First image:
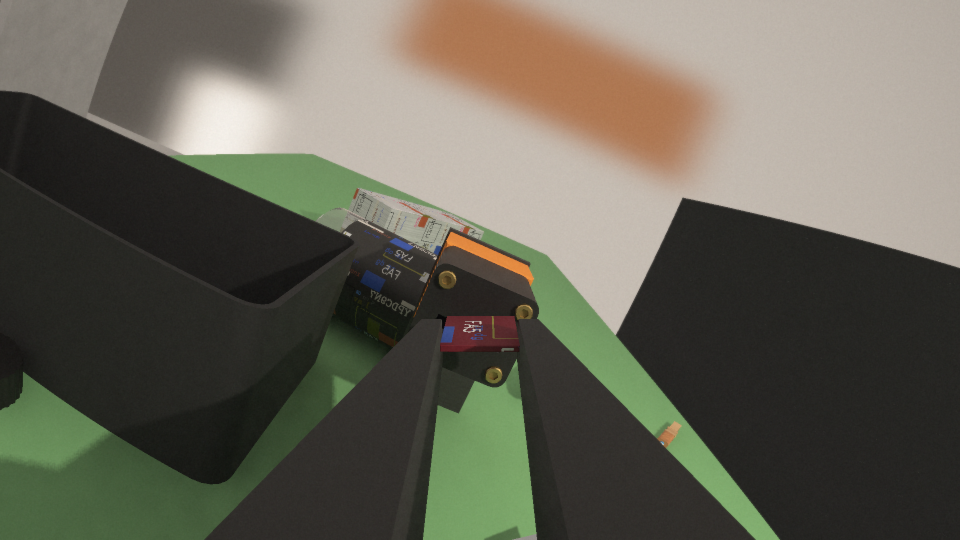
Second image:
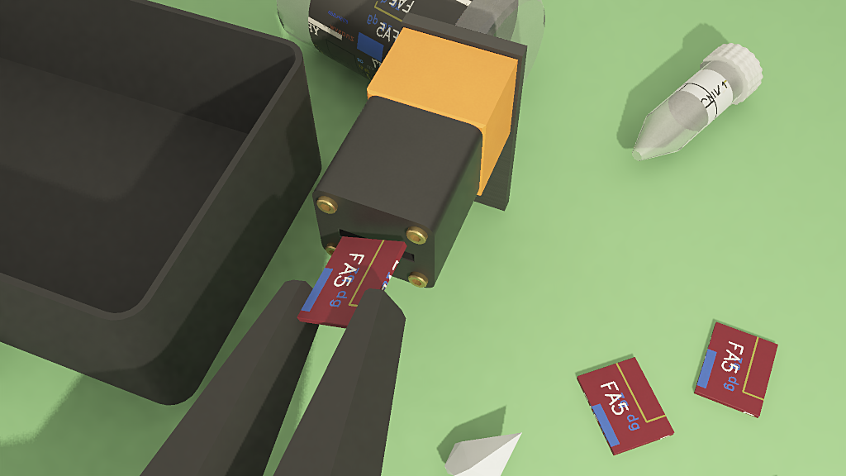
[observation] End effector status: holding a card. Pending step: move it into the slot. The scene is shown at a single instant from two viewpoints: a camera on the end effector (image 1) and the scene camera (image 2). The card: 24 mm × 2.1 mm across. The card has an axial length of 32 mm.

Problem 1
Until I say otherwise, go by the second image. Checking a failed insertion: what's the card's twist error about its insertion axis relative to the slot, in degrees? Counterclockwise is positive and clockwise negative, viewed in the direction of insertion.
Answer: 24.0°
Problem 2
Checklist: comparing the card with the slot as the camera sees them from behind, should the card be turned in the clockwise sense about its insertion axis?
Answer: Yes
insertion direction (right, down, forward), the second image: [0.38, -0.78, 0.50]
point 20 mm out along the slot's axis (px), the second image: (349, 295)
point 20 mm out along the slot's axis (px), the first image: (467, 352)
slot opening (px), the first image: (468, 333)
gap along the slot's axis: 3.1 mm
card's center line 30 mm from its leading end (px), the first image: (479, 346)
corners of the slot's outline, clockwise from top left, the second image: (338, 229), (413, 254), (413, 262), (339, 236)
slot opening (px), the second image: (375, 245)
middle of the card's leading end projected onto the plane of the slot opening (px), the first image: (480, 316)
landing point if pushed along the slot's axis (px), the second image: (378, 233)
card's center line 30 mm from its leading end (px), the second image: (332, 319)
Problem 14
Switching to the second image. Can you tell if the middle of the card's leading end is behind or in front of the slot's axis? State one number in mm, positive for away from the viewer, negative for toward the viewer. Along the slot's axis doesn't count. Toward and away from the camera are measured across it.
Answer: -8.0
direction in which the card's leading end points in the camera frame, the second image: [0.39, -0.77, 0.50]
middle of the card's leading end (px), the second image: (374, 240)
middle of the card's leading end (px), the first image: (480, 318)
